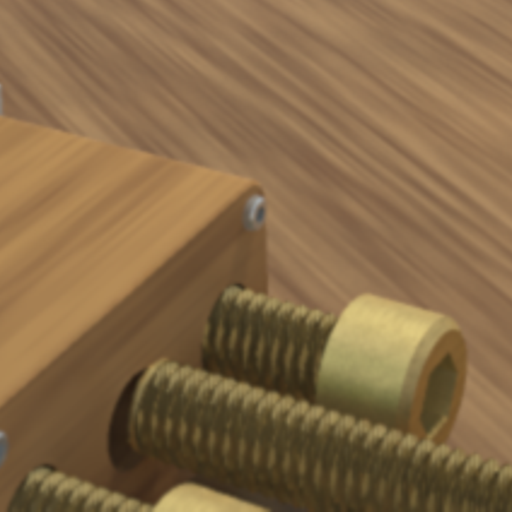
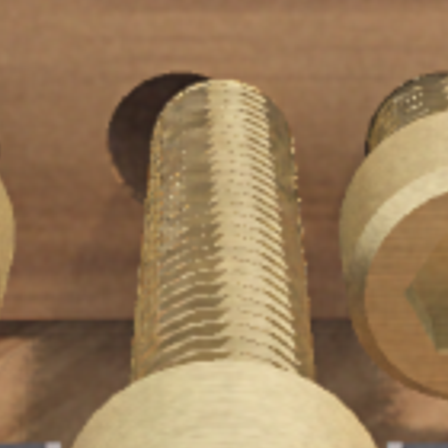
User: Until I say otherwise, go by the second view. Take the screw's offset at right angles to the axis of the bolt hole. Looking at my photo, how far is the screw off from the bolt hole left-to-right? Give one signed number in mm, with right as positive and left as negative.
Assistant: +4.4 mm
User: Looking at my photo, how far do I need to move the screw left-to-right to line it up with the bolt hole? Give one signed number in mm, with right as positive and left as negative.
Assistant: -4.4 mm
